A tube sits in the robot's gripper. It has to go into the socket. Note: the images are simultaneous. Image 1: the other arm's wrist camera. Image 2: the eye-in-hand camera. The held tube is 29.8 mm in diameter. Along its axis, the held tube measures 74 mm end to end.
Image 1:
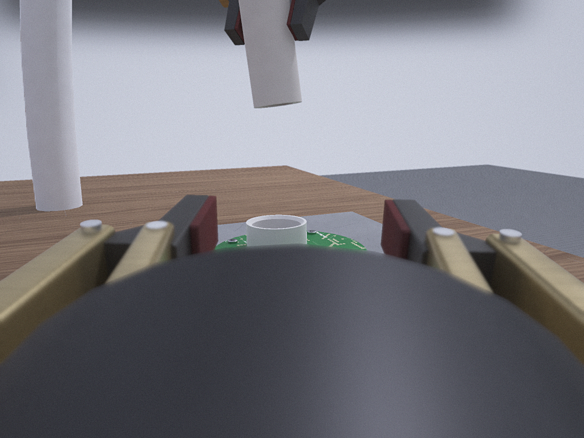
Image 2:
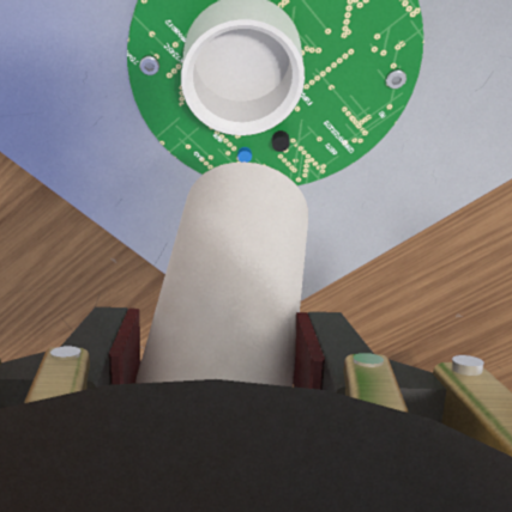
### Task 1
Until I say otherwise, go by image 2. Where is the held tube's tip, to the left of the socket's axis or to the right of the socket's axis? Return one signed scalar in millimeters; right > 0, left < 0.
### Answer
0.5

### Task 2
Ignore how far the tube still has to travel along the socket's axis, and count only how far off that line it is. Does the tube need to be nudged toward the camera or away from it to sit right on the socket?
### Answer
Away from it

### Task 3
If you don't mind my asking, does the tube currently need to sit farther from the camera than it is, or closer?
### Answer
farther

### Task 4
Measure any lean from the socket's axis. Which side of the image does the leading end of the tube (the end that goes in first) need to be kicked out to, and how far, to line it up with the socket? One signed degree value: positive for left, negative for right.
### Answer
7.3°
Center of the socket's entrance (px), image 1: [276, 221]
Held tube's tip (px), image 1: [278, 105]
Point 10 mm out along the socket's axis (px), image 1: [276, 206]
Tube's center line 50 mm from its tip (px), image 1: [266, 18]
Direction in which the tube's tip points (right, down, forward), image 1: [0.13, 0.97, 0.19]
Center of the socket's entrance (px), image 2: [242, 81]
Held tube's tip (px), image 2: [246, 214]
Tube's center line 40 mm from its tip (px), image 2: [223, 338]
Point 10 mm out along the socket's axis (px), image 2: [242, 98]
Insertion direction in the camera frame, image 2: [0.03, -0.76, 0.65]
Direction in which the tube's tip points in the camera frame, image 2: [0.15, -0.76, 0.64]
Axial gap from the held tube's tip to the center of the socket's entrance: 72.3 mm
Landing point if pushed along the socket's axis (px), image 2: [243, 65]
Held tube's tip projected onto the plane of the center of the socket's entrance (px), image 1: [280, 219]

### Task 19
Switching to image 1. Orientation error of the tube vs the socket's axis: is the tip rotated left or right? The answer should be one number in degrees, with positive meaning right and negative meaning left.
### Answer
6.8
